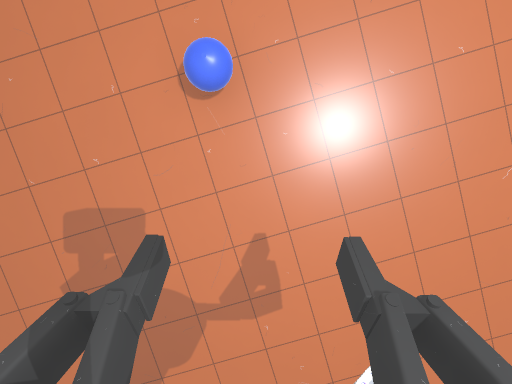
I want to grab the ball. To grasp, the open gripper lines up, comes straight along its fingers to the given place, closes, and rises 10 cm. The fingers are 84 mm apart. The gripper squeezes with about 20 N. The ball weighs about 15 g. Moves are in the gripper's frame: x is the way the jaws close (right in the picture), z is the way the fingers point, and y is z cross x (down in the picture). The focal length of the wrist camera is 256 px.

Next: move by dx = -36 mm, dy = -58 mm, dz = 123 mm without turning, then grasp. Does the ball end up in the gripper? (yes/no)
yes
